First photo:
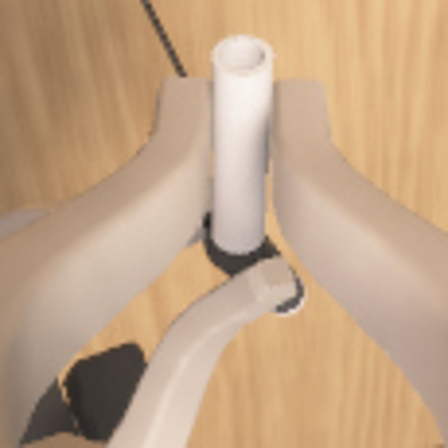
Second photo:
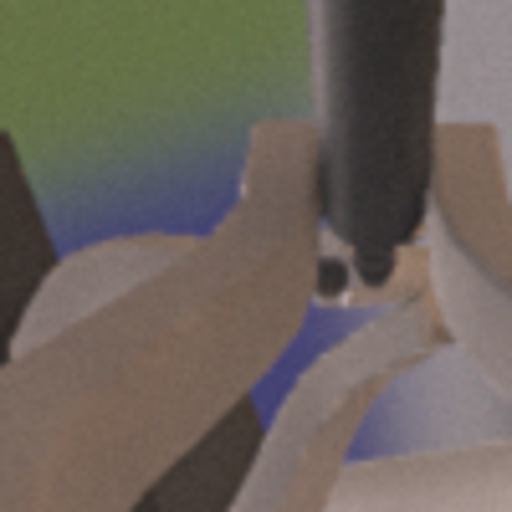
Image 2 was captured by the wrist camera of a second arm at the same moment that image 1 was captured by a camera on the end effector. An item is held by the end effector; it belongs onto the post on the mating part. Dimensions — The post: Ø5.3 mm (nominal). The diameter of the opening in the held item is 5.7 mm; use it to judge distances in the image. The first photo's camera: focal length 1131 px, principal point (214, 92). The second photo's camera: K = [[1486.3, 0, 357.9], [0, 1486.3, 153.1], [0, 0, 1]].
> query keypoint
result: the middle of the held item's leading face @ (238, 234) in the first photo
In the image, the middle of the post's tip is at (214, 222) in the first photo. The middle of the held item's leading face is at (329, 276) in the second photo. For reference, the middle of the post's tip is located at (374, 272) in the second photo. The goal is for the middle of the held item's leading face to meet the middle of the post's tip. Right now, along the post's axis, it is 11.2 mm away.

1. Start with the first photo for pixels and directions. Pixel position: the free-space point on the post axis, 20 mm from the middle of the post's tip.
(193, 199)
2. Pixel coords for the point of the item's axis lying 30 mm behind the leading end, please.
(241, 92)
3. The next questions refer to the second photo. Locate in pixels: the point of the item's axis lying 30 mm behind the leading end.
(419, 274)
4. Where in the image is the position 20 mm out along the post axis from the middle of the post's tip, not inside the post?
(374, 324)
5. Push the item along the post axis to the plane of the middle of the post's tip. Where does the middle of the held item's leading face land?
(326, 244)
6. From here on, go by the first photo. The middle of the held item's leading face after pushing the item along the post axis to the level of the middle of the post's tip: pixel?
(248, 244)
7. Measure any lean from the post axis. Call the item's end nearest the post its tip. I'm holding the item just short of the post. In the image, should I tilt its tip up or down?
Up
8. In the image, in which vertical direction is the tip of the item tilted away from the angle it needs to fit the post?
Down
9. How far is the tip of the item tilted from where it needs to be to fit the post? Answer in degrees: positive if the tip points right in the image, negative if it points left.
-8°
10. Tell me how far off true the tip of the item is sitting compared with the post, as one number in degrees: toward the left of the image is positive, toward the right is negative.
8°
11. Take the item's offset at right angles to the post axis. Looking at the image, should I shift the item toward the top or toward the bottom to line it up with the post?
Shift it toward the top of the image.
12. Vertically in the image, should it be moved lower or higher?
Higher
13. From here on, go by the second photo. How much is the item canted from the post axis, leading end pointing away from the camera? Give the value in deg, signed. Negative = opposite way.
-20
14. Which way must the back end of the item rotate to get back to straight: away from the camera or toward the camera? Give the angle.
Toward the camera, 20°
